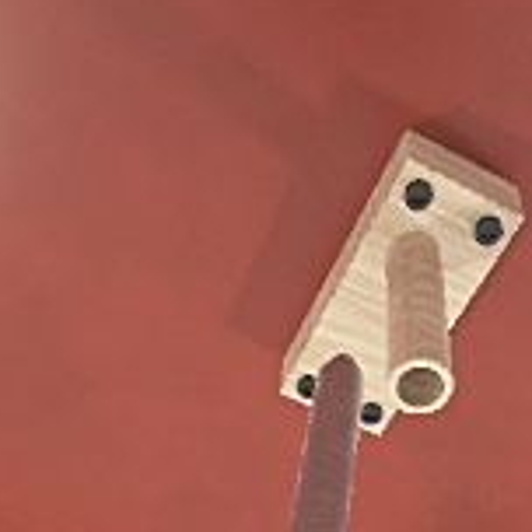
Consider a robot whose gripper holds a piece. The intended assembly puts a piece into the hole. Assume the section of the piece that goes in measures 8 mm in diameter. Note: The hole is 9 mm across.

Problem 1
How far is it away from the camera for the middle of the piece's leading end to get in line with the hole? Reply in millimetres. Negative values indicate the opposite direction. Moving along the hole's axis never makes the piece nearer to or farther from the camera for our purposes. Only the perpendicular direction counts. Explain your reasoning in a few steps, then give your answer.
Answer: Leading end at (343, 364), hole at (419, 387)
Gap along the axis ≈ 11.6 mm
Pushed straight in, it lands at (344, 328)
Its miss has a component of 61.6 px towards the camera
Scale that way ≈ 4.8 px/mm
Offset = 61.6 / 4.8 = 12.8 mm
Answer: +12.8
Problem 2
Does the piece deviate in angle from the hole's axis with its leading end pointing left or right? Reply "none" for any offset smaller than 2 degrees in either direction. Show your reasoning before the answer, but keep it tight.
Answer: Leading end at (343, 364)
30 mm back along its center line: (325, 478)
If it were straight, that would be at (337, 478)
The difference has a component of 12.4 px left
At about 6.78 px/mm, that's 12.4 / 6.78 = 1.8 mm
Its back end leans asin(1.8 / 30) = 3° that way, so its leading end points right
Answer: Right
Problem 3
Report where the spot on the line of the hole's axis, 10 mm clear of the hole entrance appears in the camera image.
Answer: (421, 420)
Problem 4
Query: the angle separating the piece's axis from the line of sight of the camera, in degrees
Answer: 33 degrees
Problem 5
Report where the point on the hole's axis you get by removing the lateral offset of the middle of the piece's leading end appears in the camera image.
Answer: (421, 425)
